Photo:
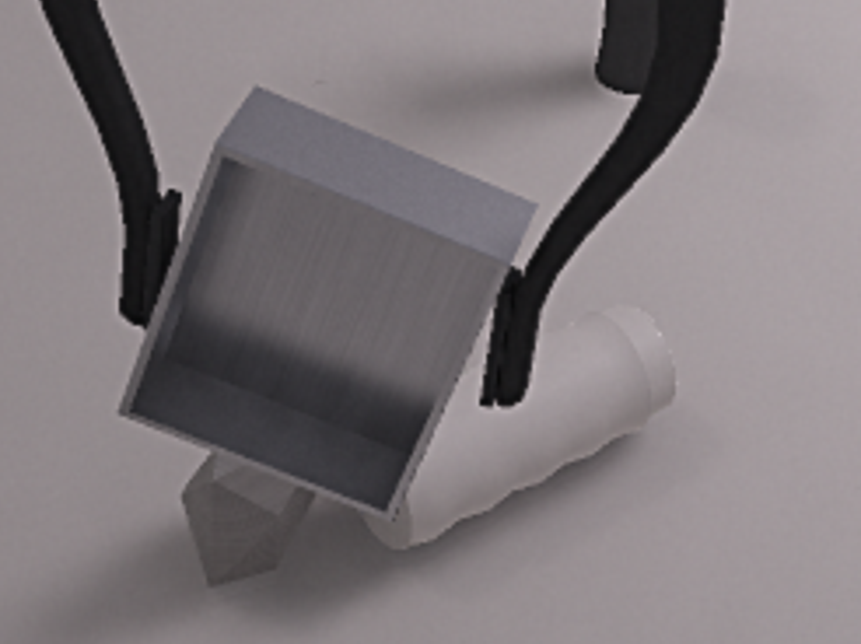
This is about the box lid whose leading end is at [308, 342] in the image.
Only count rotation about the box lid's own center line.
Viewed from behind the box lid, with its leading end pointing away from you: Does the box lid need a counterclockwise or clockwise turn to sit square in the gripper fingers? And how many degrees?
Clockwise, 13°
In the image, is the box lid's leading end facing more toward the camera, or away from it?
Toward
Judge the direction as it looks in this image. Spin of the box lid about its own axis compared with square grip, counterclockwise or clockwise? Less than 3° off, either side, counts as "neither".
Clockwise
